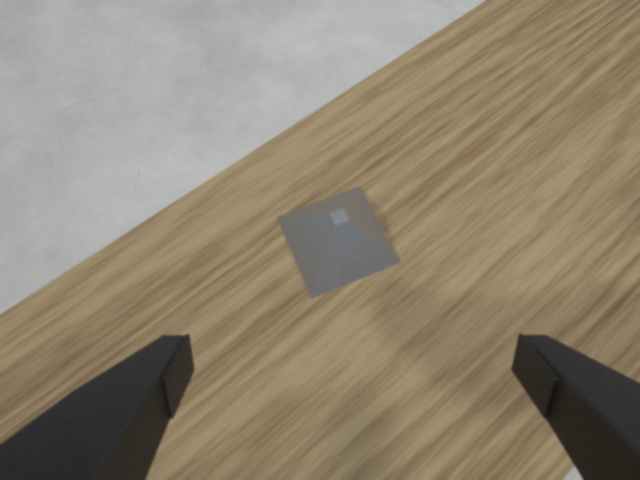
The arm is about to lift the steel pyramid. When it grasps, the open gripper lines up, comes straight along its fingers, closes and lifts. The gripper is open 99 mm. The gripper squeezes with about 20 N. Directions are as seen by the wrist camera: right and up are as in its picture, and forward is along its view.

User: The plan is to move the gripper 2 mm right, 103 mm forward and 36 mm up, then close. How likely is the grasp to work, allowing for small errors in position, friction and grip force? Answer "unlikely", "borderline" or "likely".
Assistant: unlikely

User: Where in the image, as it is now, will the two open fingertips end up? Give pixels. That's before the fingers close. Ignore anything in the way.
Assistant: [253, 236] and [428, 236]

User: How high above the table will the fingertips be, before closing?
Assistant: 14 mm

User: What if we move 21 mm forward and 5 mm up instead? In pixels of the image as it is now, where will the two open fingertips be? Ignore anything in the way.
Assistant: [211, 321] and [485, 320]

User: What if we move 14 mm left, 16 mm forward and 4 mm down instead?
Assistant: [166, 349] and [450, 349]
